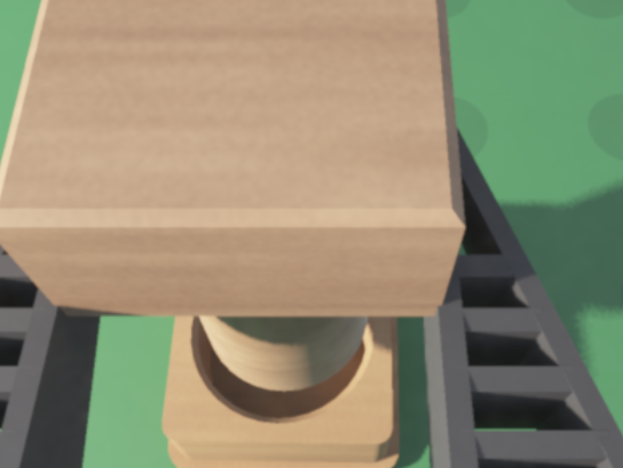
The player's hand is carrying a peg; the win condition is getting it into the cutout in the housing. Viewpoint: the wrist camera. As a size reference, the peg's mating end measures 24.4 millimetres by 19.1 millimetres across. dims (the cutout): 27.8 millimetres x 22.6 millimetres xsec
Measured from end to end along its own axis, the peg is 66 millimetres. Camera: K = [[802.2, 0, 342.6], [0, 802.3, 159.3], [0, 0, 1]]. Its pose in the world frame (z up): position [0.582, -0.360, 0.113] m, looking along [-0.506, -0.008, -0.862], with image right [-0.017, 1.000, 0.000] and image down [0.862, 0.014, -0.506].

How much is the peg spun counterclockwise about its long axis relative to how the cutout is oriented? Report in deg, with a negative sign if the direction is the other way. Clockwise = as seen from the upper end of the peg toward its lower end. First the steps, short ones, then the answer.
Across its lower end, its midline runs from (216, 312) to (359, 312)
Matched to the cutout, that would run from (216, 310) to (359, 313)
So it's rolled about 1° counterclockwise
So: +1

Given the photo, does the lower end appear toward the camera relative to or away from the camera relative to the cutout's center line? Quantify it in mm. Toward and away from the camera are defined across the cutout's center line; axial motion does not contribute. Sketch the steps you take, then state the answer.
Lower end at (288, 312), cutout at (282, 329)
Gap along the axis ≈ 9.6 mm
Pushed straight in, it lands at (291, 332)
Its miss has a component of 4.7 px toward the camera
Scale that way ≈ 5.93 px/mm
Offset = 4.7 / 5.93 = 0.8 mm
So: toward, 0.8 mm

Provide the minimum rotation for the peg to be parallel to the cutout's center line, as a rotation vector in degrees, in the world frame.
[0, 0, 0]

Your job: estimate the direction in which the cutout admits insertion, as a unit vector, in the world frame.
[0.00, 0.00, -1.00]

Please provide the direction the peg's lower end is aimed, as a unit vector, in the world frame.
[0.00, 0.00, -1.00]

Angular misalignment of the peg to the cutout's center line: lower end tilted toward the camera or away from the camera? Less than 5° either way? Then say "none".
none

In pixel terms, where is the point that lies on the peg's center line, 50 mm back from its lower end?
(257, 137)

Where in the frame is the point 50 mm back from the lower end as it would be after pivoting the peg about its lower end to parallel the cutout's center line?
(257, 137)

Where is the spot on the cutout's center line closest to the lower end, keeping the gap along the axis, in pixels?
(278, 308)
